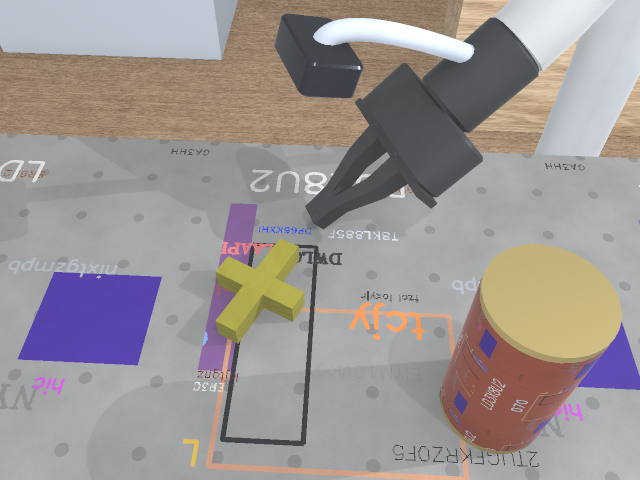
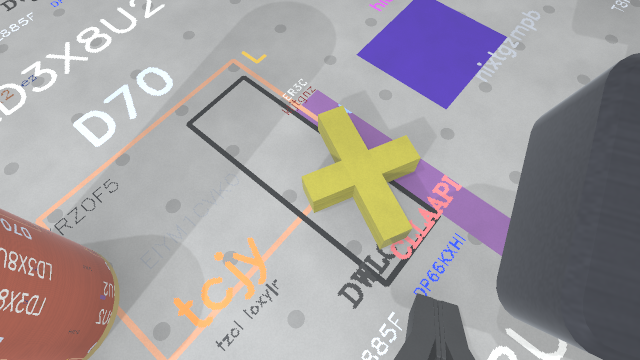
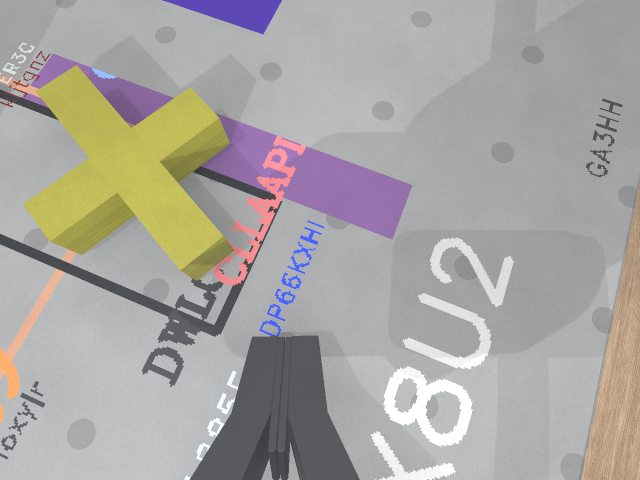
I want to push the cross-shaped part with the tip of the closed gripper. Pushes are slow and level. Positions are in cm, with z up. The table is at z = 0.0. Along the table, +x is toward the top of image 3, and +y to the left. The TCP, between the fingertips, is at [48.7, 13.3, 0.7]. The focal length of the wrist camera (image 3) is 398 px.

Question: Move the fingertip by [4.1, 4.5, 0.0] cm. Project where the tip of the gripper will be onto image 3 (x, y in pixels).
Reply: [154, 225]

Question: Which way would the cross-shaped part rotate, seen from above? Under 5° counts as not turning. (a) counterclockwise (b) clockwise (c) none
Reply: b

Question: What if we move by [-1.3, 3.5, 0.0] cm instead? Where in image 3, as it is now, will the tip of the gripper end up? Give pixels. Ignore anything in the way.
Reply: [168, 396]
